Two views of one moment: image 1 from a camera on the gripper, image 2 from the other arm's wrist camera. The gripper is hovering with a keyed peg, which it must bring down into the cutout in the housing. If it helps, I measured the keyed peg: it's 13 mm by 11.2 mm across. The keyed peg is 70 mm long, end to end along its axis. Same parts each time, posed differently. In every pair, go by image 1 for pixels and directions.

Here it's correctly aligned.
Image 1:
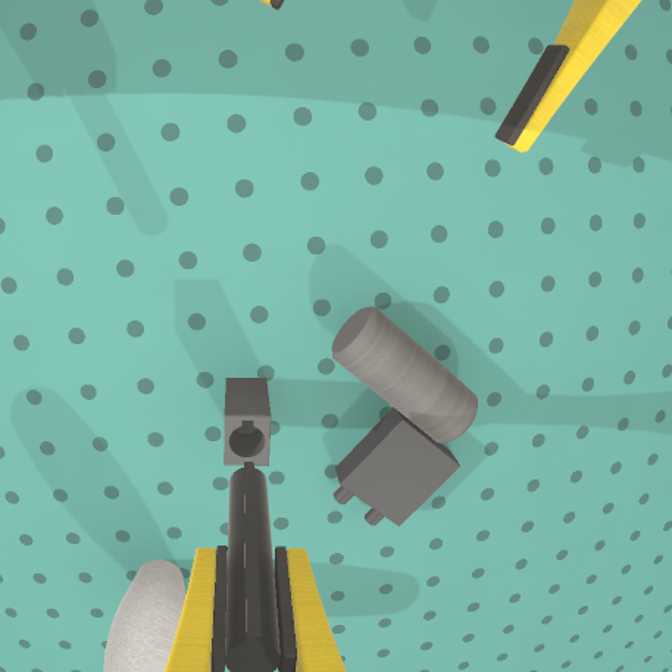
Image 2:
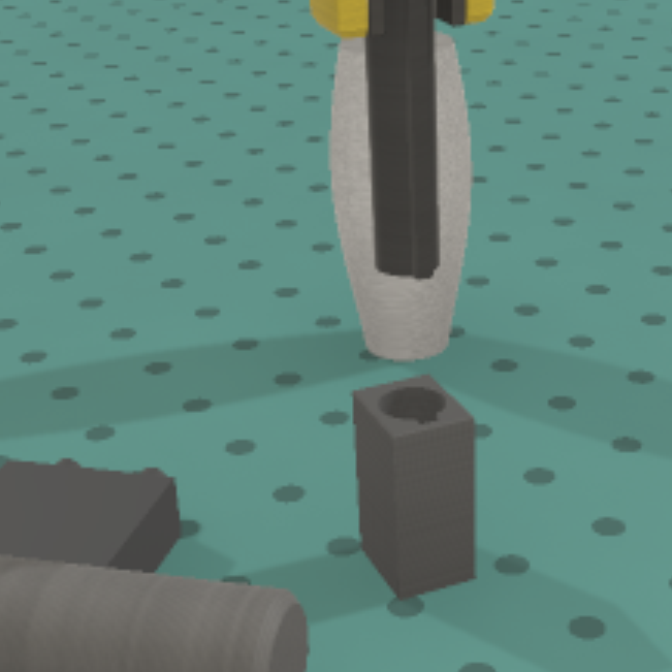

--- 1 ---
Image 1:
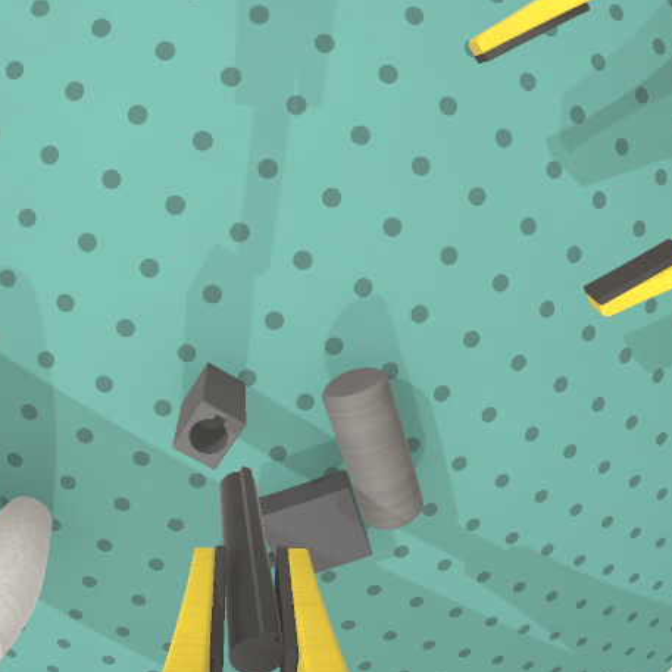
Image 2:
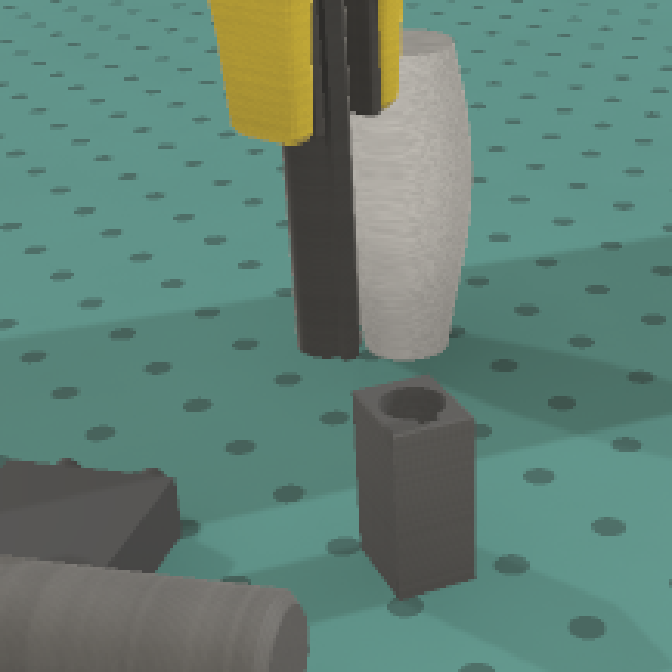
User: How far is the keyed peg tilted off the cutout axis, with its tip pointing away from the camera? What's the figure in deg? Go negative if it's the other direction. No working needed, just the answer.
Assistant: 3
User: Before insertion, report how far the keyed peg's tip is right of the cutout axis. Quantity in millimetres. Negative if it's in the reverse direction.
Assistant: 10
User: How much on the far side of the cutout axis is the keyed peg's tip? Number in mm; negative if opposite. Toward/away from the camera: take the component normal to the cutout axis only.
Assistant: 10
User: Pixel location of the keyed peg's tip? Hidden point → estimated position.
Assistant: (237, 488)

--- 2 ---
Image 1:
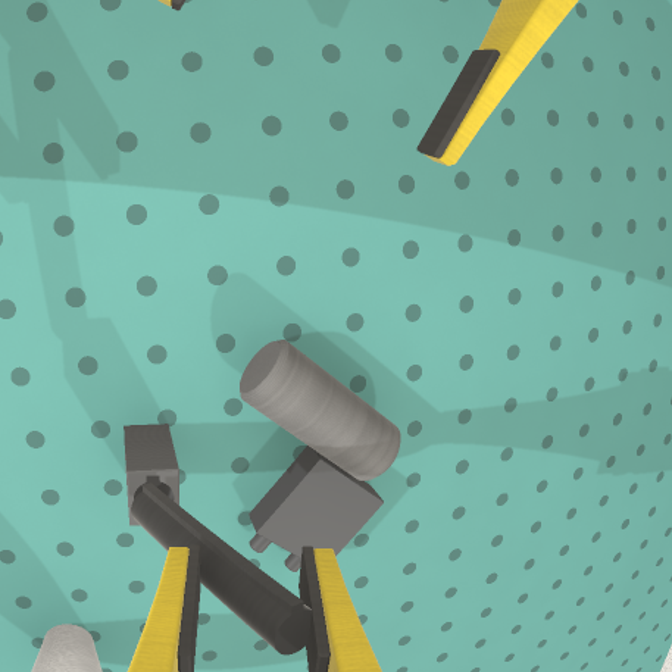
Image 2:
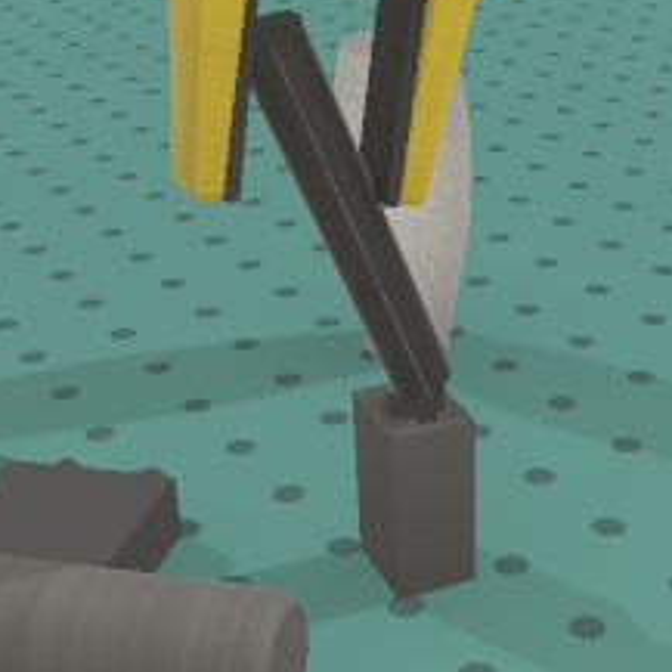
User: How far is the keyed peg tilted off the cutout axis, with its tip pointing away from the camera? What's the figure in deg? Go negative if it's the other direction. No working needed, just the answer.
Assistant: 3
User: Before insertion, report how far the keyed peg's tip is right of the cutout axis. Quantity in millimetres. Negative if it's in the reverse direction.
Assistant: -2
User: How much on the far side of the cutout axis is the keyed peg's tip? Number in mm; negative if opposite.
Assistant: 0
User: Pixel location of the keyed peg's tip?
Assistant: (148, 506)

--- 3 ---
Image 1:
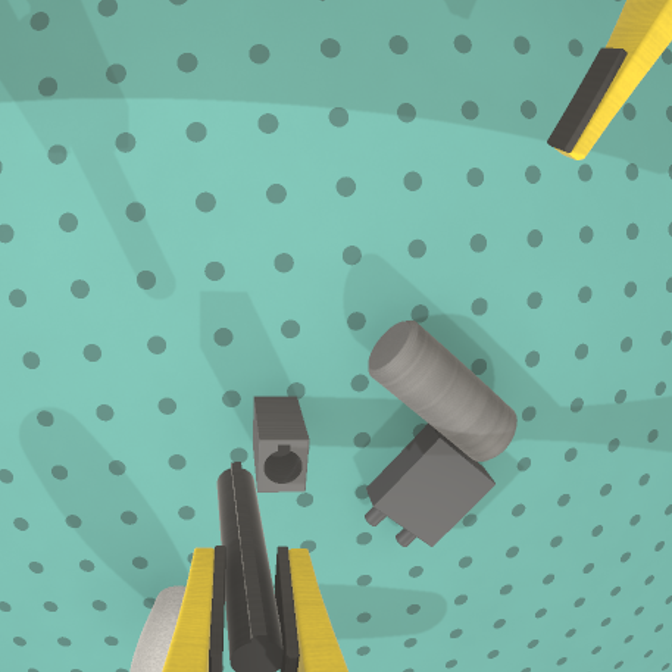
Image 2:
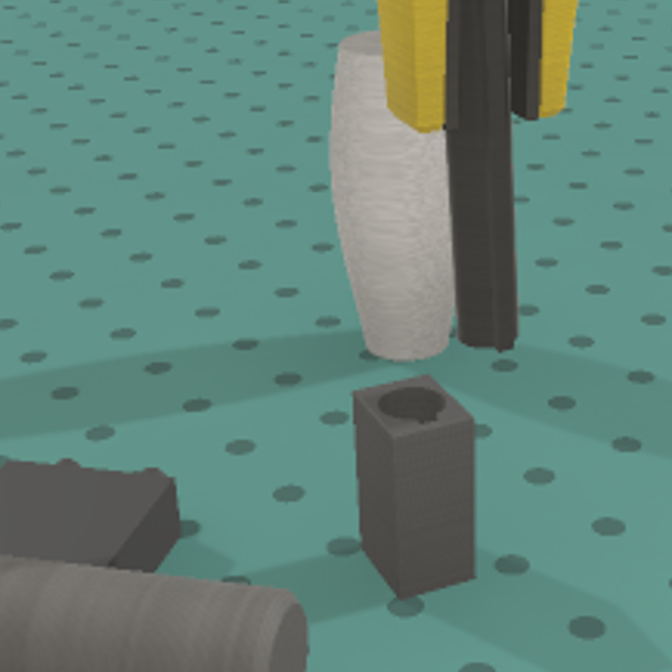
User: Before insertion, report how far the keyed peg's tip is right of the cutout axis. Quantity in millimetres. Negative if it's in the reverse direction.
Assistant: -15
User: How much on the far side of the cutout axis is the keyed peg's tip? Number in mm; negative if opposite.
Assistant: -2
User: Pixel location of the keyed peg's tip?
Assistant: (235, 483)
